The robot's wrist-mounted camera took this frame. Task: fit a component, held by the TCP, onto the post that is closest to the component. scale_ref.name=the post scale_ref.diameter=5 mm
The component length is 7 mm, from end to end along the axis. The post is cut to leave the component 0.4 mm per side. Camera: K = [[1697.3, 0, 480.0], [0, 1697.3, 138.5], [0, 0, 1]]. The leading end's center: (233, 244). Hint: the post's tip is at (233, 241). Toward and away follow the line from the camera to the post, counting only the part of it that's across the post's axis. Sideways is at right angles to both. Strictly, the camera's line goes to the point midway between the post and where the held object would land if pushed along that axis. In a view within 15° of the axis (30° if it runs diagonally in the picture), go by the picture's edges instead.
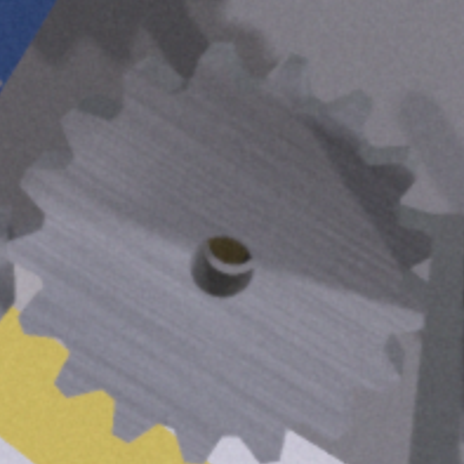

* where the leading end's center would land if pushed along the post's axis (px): (234, 241)
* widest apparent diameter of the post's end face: 52 px
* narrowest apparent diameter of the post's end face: 49 px
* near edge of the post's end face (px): (244, 219)
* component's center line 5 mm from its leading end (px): (225, 260)
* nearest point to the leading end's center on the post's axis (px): (231, 244)
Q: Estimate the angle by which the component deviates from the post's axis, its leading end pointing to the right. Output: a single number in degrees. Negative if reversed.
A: 0
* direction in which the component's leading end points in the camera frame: [0.00, -0.22, 0.98]
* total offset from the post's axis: 0.2 mm
